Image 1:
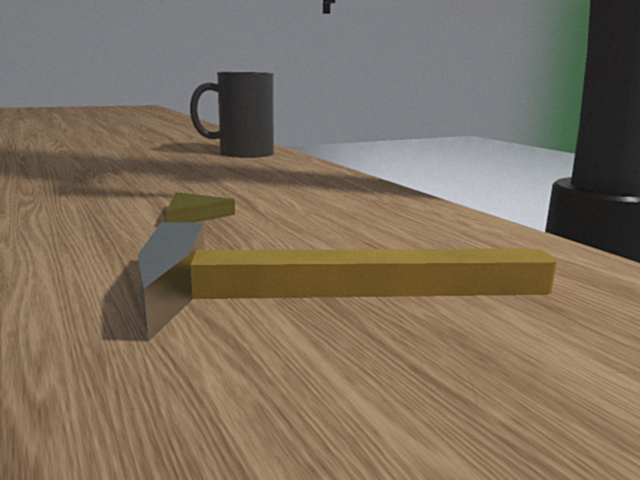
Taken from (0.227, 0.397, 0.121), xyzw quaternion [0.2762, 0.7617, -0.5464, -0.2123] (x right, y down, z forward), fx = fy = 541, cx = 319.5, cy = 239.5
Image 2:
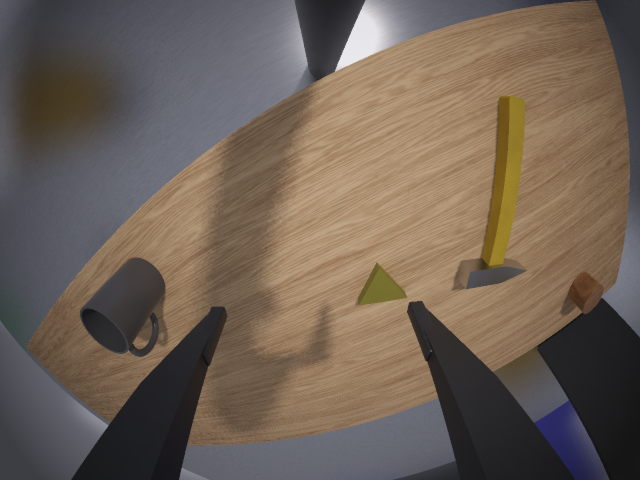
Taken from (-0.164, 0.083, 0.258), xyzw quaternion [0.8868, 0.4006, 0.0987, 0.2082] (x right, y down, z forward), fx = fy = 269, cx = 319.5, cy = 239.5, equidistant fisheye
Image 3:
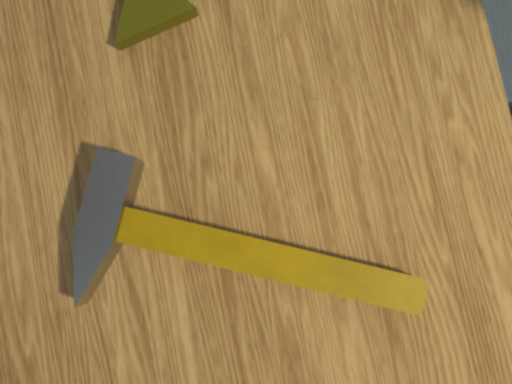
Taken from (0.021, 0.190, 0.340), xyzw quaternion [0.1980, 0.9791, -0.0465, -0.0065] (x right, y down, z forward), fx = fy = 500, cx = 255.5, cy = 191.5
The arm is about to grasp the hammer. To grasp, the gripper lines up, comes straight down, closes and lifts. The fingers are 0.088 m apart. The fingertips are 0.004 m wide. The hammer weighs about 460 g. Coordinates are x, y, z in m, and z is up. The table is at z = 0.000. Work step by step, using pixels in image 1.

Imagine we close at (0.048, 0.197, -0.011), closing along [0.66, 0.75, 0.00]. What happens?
Open fingertips: (325, 355) and (325, 283)
Their height above the table: -0.011 m
Way in: a finger hits the table at (319, 336).
Answer: A finger hits the table on the way in.
